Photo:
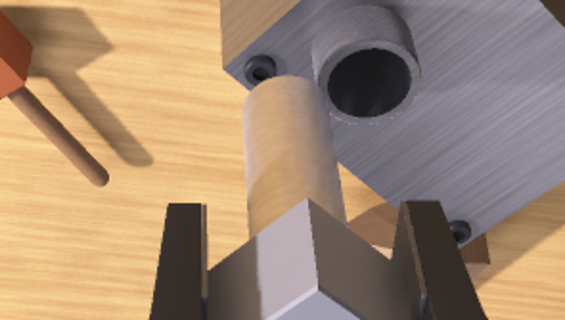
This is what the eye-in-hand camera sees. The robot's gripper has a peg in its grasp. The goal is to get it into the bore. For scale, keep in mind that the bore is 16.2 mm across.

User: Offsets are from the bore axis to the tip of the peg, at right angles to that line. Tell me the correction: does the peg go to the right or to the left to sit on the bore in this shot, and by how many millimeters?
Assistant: To the right, 16.4 millimeters
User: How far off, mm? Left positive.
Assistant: 16.4 mm
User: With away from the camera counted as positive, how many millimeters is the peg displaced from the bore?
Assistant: -4.6 mm
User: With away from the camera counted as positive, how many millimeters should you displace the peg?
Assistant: 4.6 mm
